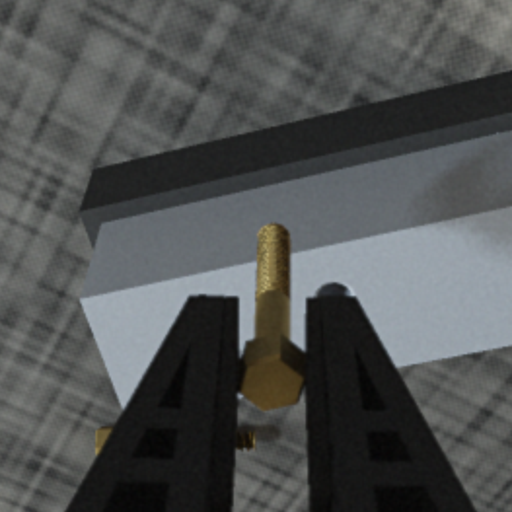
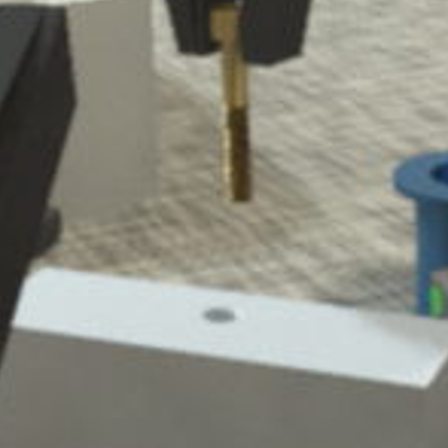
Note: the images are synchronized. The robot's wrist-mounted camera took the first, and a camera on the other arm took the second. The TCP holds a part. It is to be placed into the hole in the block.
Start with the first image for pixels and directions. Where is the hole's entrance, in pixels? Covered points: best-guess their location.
[334, 299]
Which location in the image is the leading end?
[274, 236]
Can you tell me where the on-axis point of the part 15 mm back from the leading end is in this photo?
[273, 304]
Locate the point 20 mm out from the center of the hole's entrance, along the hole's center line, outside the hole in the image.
[341, 387]
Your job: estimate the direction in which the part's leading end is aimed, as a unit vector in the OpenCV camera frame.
[0.05, -0.54, 0.84]
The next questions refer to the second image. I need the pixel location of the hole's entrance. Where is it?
[221, 314]
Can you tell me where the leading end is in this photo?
[240, 200]
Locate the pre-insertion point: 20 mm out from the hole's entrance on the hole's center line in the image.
[217, 178]
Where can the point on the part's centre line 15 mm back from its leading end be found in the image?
[236, 103]
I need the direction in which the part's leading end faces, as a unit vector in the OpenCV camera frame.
[0.03, 0.97, 0.22]
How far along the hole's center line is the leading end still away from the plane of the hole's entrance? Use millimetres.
11 mm
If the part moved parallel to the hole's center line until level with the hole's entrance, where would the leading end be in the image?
[242, 269]
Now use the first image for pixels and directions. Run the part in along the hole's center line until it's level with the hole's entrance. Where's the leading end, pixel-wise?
[274, 195]
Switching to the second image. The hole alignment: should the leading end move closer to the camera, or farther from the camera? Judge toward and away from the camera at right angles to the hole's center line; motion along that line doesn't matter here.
Closer
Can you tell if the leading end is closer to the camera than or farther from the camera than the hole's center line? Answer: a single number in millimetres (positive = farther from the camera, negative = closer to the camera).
17
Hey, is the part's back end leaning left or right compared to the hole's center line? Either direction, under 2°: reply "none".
none
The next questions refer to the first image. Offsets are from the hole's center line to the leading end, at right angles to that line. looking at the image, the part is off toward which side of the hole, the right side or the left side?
the left side
